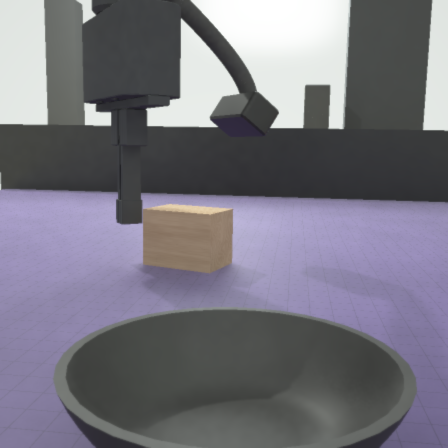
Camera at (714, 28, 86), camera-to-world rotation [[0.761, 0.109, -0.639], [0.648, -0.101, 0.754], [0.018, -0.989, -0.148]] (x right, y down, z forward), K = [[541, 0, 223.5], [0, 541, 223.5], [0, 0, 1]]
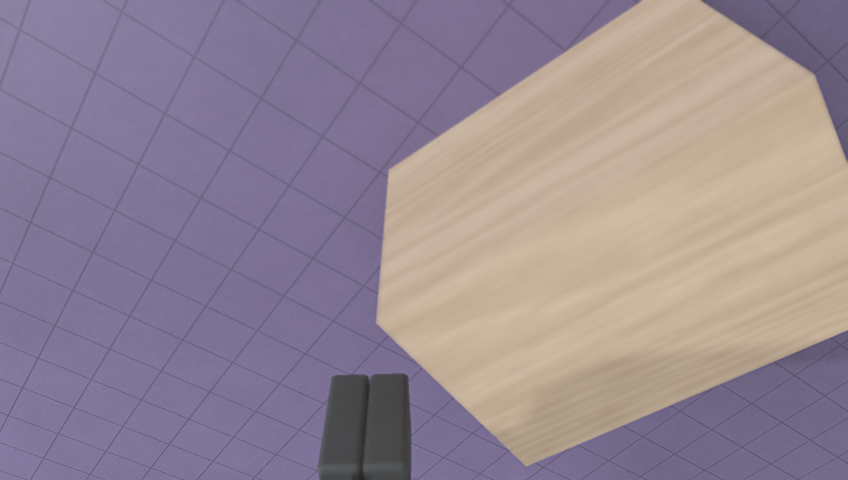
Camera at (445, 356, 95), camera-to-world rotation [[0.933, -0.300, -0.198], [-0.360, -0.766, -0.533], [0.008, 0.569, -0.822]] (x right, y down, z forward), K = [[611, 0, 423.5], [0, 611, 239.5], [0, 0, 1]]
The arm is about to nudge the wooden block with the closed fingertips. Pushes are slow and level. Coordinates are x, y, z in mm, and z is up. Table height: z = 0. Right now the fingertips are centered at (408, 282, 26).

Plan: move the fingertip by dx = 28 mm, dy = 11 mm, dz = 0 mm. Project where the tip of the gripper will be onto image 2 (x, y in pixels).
(514, 313)

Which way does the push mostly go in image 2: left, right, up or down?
right

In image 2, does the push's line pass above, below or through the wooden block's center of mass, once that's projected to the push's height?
Through it

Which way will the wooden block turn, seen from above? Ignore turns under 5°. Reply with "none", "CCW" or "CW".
none
